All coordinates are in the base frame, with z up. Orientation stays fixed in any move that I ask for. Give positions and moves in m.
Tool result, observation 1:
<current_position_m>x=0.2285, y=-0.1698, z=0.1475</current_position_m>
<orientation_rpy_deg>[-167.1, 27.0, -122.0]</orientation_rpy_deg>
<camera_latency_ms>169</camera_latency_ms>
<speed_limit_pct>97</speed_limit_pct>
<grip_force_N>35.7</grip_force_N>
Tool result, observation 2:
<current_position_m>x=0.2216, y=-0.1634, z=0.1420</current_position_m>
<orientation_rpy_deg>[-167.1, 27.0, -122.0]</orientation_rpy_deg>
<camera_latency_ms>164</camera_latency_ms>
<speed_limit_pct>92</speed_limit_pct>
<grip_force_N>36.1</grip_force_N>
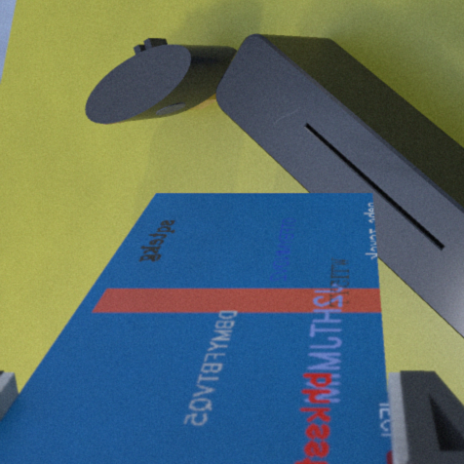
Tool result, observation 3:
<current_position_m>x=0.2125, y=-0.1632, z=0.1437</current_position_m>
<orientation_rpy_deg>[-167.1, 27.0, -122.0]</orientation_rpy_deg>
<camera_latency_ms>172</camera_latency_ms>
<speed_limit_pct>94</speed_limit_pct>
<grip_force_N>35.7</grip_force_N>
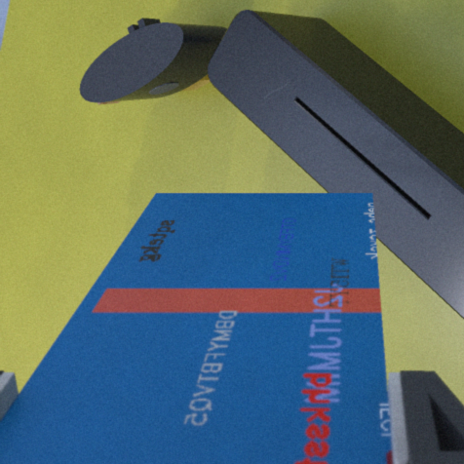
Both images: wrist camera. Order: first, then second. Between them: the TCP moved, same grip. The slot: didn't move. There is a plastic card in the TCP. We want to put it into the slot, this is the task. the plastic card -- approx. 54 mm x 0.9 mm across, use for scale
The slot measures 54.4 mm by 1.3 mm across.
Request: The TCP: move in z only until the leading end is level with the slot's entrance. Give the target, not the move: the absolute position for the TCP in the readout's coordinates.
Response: x=0.2125, y=-0.1632, z=0.1061
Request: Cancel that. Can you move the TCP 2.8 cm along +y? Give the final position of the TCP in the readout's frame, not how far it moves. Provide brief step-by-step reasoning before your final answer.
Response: Now at x=0.2125, y=-0.1632, z=0.1437
Move by x=0.0000, y=0.0280, z=0.0000
x: 0.2125 + 0.0000 = 0.2125
y: -0.1632 + 0.0280 = -0.1352
z: 0.1437 + 0.0000 = 0.1437
Final answer: x=0.2125, y=-0.1352, z=0.1437
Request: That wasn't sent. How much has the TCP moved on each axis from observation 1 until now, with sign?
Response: x=-0.0160, y=0.0066, z=-0.0038
